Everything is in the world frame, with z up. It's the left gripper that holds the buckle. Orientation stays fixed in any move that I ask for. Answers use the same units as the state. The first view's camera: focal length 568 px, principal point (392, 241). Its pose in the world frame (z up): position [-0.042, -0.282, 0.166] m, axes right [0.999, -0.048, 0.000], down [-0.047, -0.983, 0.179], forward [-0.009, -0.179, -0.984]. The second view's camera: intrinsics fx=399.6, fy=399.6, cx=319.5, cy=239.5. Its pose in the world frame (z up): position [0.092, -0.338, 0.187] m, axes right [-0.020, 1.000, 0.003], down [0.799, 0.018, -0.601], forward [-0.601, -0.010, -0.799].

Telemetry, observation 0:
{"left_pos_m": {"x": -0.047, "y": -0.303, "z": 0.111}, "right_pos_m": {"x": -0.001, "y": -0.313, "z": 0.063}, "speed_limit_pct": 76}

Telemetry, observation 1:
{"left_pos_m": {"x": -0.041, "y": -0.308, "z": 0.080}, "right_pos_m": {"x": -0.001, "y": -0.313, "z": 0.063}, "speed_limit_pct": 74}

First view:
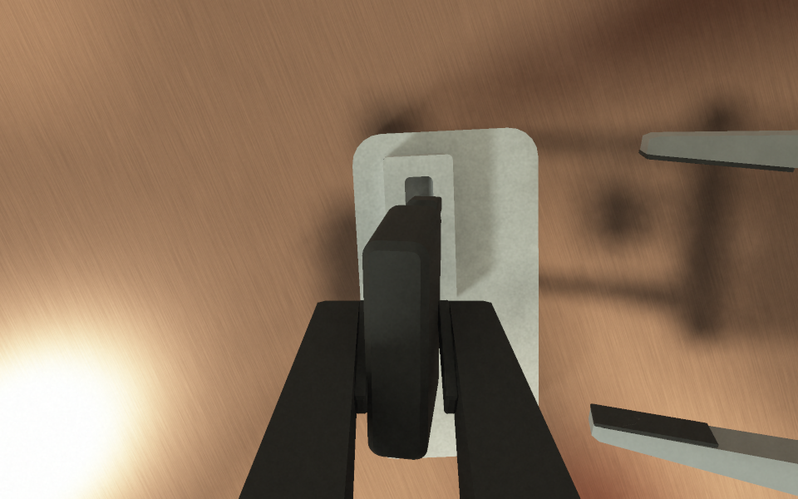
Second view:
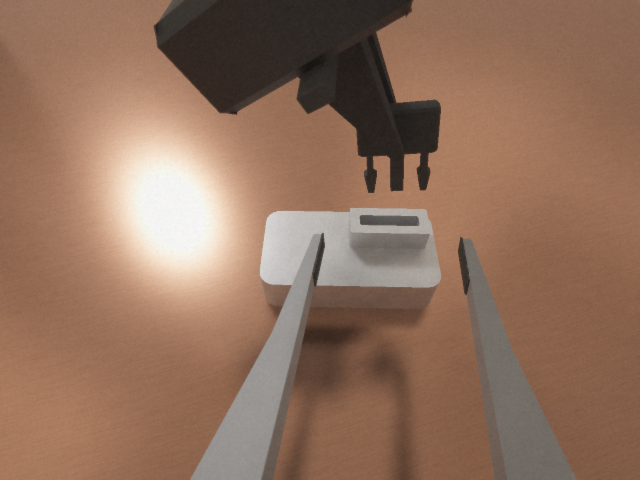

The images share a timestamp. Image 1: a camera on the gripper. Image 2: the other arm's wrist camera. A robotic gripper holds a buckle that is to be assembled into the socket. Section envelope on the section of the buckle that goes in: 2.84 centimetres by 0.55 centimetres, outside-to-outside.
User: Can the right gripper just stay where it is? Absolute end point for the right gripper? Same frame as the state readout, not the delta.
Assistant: {"x": -0.001, "y": -0.313, "z": 0.063}

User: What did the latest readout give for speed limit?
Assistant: 74%

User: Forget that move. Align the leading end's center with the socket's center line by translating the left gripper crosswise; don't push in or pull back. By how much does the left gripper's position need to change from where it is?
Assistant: {"x": 0.000, "y": 0.000, "z": 0.000}
